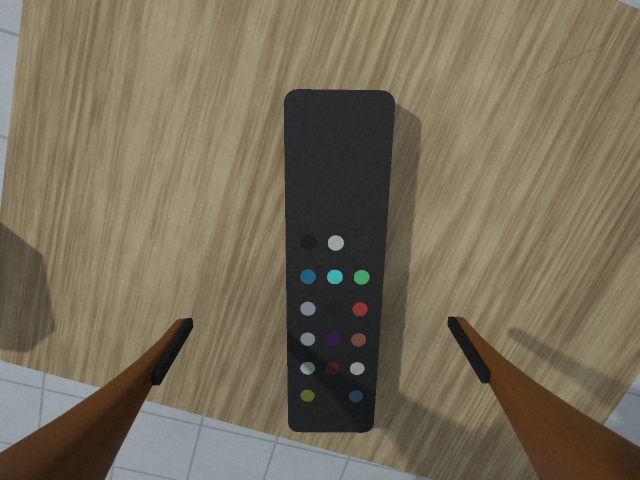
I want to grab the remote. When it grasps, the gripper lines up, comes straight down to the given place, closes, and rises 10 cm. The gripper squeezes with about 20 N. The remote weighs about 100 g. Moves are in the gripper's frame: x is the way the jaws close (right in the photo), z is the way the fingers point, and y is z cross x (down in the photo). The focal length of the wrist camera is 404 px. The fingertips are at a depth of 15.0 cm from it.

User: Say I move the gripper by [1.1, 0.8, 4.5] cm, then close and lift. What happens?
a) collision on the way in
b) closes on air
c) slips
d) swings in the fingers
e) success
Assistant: e
